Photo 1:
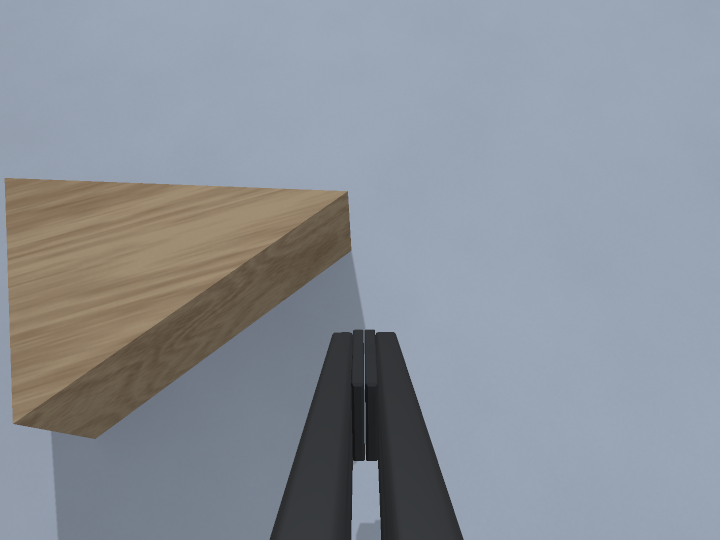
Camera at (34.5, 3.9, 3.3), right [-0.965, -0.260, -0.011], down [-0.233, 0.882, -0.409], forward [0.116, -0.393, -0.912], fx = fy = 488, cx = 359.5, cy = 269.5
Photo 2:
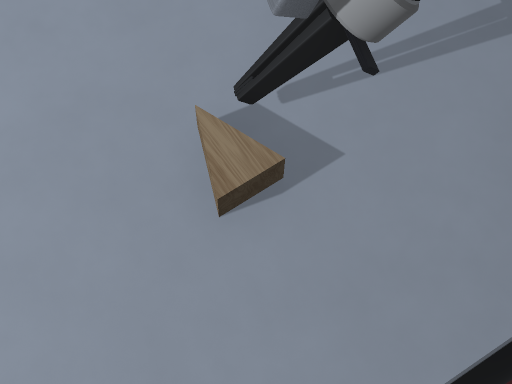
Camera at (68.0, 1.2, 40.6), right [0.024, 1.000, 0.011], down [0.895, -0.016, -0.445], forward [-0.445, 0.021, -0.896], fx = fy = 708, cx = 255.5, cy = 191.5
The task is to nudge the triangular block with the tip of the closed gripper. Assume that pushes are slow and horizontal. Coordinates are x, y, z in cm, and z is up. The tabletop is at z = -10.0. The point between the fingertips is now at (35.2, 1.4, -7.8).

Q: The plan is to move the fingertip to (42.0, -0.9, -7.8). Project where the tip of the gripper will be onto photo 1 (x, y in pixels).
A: (140, 213)

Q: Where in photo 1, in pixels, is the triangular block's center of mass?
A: (155, 280)

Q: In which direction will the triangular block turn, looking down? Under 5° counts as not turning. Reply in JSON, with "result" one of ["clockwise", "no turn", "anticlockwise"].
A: {"result": "anticlockwise"}

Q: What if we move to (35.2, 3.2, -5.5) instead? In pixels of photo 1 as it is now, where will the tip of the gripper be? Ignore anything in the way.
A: (336, 433)
